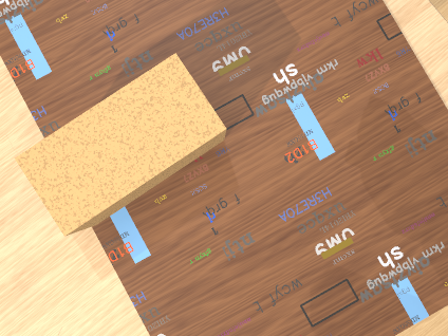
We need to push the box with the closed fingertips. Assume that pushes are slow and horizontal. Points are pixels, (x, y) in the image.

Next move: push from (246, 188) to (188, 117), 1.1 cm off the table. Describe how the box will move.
It slides, and turns counterclockwise by about 35° (seen from above).
